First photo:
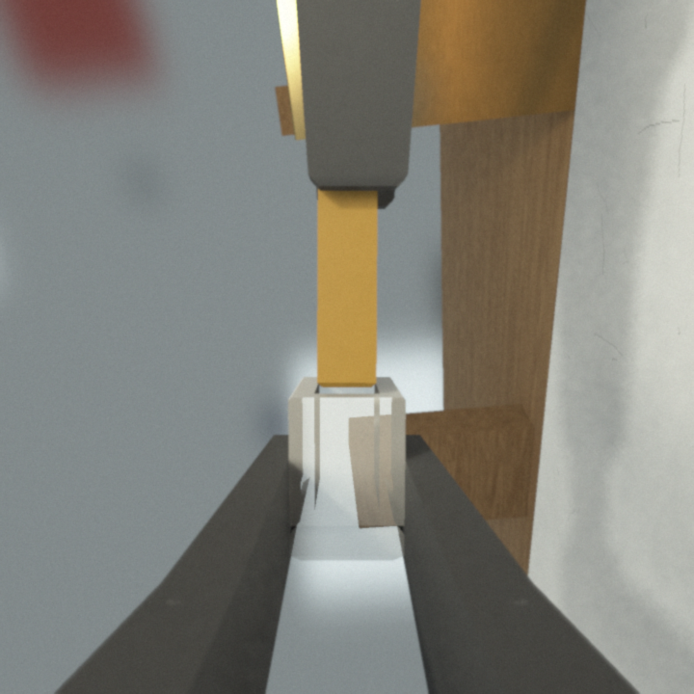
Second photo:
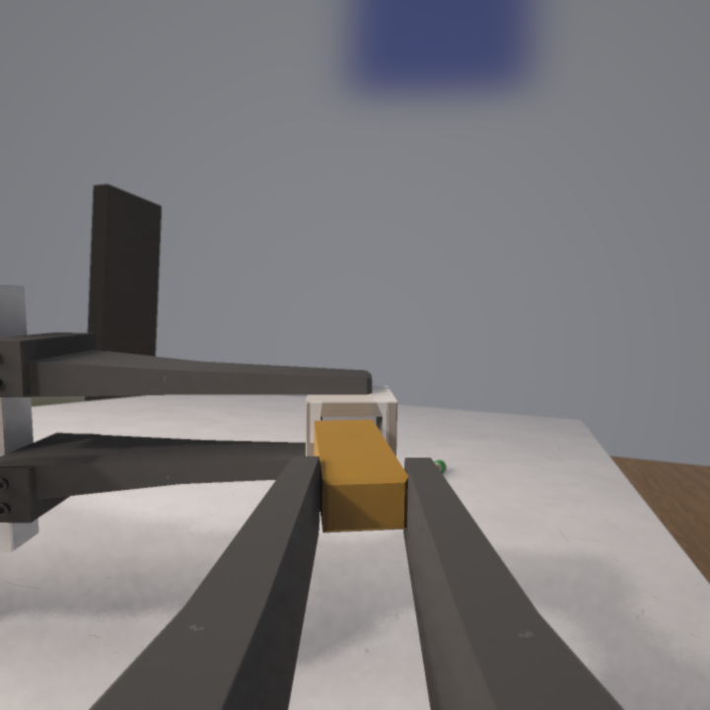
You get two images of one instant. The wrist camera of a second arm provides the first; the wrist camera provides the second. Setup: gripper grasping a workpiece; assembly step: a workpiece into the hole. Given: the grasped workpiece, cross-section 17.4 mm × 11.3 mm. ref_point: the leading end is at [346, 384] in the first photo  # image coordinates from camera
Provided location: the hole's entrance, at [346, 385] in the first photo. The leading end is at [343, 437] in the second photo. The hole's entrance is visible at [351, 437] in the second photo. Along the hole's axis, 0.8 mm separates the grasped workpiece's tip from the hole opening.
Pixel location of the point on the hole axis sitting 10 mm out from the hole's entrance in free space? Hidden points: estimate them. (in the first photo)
[346, 339]
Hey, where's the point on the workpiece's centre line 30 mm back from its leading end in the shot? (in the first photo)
[347, 239]
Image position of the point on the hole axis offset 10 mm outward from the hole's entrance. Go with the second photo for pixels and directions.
[352, 446]
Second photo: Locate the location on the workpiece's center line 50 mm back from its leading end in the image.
[366, 505]
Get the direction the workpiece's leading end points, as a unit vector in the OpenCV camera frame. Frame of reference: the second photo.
[-0.12, -0.11, 0.99]
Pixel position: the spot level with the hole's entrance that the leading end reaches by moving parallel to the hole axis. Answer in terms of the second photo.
[343, 436]
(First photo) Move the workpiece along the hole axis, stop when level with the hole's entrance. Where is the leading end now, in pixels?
[346, 387]
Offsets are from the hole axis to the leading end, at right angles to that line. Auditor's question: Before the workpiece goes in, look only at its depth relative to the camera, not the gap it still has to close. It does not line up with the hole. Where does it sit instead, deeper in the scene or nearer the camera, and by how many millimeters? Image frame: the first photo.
Nearer the camera, 2.5 mm
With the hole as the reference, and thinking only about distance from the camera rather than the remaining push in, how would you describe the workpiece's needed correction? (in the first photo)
Further from the camera
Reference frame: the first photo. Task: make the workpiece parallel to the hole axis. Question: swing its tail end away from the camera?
No
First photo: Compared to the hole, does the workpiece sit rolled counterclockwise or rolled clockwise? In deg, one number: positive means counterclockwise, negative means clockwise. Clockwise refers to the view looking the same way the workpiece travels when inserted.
0.0
